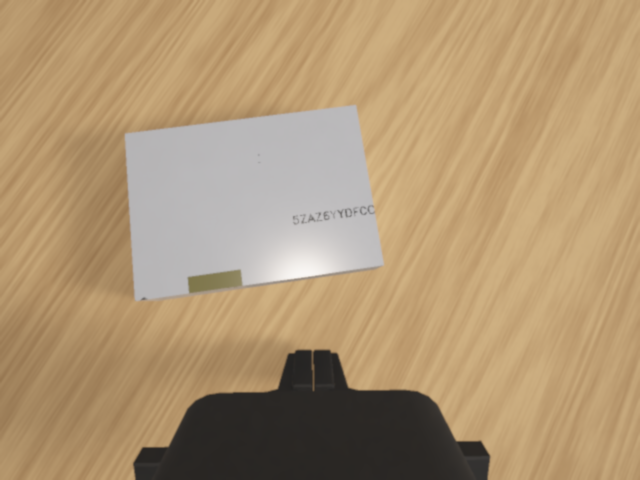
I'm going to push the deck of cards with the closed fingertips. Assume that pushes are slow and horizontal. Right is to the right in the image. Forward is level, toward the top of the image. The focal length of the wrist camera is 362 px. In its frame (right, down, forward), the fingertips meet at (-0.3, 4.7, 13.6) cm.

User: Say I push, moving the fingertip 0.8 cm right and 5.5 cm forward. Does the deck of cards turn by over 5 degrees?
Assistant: Yes.

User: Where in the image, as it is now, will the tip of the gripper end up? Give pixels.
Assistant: (333, 223)

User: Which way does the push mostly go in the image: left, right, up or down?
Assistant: up

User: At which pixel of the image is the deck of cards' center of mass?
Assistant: (255, 204)

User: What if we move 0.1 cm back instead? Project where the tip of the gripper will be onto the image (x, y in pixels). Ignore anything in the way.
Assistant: (312, 368)

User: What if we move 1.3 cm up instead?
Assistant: (313, 373)
